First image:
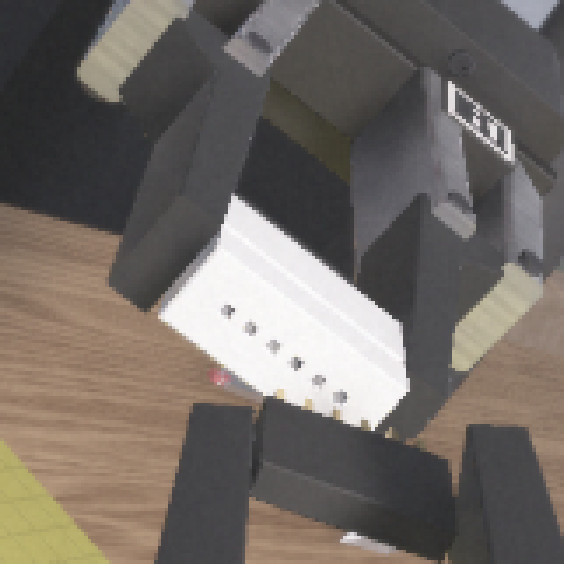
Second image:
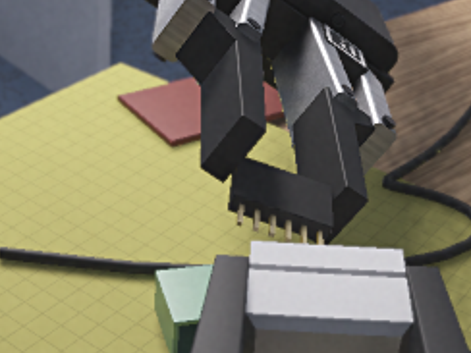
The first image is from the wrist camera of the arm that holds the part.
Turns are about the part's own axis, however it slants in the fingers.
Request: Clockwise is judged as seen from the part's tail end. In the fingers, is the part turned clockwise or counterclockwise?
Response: Clockwise
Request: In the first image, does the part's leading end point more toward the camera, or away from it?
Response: Away
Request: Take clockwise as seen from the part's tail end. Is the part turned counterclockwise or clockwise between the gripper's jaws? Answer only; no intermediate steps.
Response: Clockwise
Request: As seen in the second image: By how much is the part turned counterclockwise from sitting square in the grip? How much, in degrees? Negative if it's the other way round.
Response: 16
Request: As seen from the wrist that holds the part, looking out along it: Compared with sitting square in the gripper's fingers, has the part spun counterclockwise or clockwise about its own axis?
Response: Clockwise
